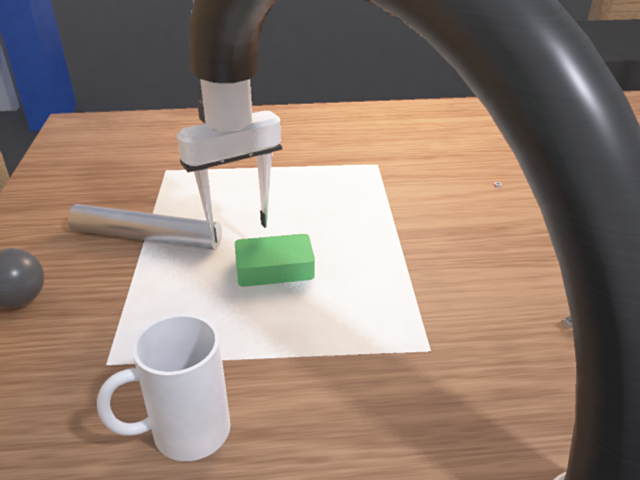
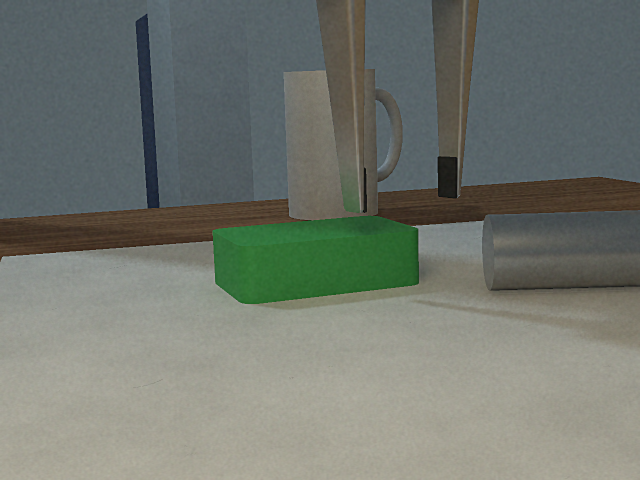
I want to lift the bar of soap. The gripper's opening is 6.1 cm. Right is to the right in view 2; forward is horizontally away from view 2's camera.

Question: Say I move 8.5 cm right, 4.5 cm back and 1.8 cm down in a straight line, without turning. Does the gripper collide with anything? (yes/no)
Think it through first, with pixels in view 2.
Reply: Path of the gripper's tip: (404, 204) to (605, 251)
Height above the table: 4.0 cm to 2.2 cm
After 5.1 cm, a finger hits the solid steel rod at (553, 220).
Answer: yes
